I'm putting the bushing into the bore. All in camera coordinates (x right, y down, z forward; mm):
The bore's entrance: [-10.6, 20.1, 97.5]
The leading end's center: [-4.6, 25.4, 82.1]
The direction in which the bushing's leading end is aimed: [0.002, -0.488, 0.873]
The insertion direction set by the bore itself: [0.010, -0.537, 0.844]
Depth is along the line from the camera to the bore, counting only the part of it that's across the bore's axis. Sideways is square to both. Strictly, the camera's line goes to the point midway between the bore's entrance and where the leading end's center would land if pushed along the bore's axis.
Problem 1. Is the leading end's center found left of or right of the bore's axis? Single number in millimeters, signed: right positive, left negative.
+6

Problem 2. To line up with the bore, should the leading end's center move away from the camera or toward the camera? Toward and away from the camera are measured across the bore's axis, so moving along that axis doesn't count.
Away

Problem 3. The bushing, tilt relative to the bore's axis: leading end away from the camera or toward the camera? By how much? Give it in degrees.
Away, 3 degrees
